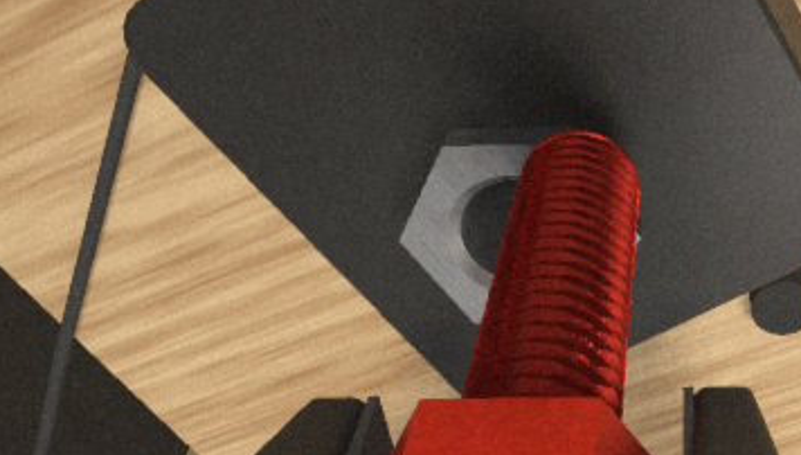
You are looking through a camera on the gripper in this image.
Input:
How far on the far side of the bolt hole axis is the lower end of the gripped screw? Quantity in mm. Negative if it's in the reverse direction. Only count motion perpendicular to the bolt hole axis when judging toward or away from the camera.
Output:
-14.8
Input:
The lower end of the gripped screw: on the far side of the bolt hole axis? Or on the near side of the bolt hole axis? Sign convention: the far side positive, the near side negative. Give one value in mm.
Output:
-14.8
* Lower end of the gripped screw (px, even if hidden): (581, 180)
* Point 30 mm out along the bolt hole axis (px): (494, 347)
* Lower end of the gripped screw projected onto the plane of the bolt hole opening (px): (581, 177)
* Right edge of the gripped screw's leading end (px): (634, 192)
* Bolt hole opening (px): (519, 239)
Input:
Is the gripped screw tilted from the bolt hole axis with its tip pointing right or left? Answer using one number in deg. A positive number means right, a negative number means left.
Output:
0
